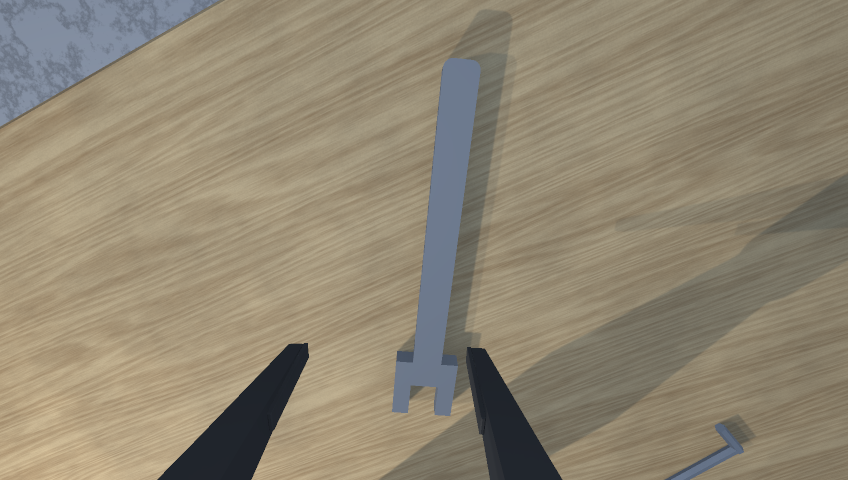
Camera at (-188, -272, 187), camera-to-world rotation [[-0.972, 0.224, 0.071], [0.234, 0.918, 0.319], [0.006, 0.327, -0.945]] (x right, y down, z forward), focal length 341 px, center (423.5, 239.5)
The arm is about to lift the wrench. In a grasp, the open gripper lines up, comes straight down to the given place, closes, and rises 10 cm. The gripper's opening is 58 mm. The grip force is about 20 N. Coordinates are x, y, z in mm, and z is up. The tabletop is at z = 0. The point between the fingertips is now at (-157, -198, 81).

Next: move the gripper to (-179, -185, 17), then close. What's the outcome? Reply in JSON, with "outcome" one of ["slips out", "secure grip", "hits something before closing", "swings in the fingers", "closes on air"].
{"outcome": "closes on air"}
